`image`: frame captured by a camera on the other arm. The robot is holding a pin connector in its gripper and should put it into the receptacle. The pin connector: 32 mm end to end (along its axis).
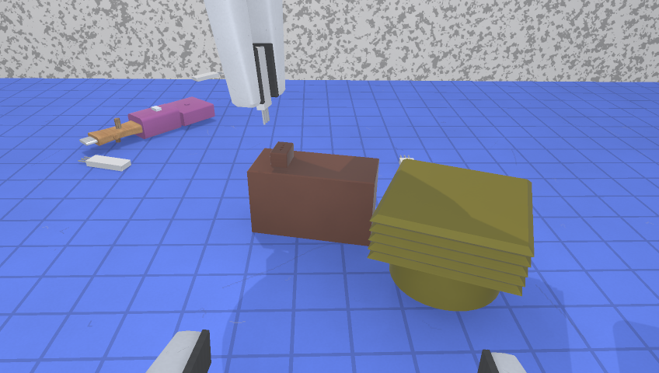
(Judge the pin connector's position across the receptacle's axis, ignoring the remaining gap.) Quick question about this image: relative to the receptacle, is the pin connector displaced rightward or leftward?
It's displaced leftward.
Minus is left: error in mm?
-6.2 mm
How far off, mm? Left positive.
6.2 mm
